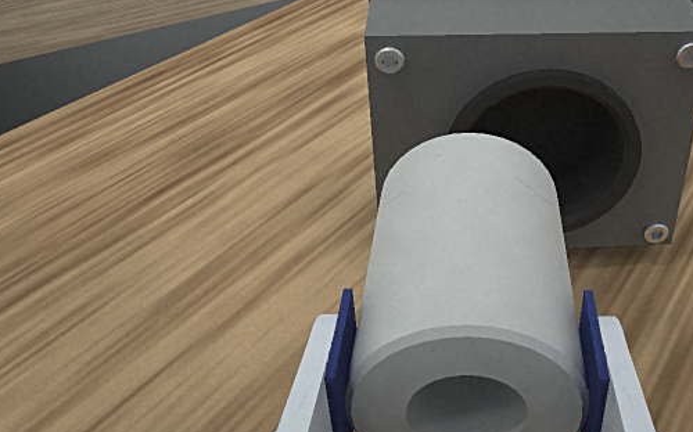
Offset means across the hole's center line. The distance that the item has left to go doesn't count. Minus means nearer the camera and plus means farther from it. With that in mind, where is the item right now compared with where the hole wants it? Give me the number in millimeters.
-10.8 mm
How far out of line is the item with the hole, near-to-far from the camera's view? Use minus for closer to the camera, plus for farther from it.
-10.8 mm
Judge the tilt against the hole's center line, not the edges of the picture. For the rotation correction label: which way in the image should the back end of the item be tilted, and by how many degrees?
Right, 3°
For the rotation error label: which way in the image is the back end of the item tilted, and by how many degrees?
Left, 3°
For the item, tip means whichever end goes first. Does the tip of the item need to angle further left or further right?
Further left
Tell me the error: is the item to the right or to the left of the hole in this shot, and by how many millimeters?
To the left, 18.3 millimeters
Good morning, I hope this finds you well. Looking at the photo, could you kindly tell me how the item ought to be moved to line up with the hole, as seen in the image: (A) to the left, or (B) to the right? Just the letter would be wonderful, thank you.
B
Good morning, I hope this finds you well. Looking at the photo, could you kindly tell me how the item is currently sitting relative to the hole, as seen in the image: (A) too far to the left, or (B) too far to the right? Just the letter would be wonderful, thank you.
A
